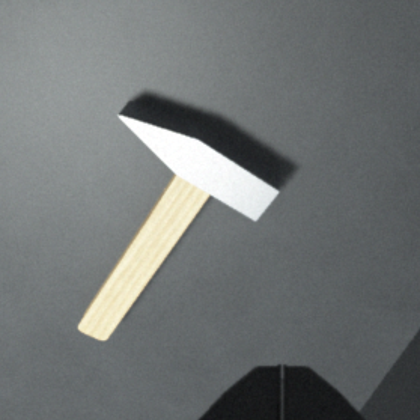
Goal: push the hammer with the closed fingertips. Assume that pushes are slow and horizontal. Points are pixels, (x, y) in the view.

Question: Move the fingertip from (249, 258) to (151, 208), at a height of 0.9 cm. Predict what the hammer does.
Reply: It slides, and turns clockwise by about 30° (seen from above).
